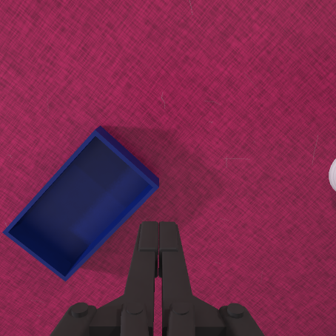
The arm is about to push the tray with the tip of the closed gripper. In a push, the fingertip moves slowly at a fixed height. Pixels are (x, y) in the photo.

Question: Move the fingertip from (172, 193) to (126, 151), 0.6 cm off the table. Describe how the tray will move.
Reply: It slides, and turns counterclockwise by about 30° (seen from above).
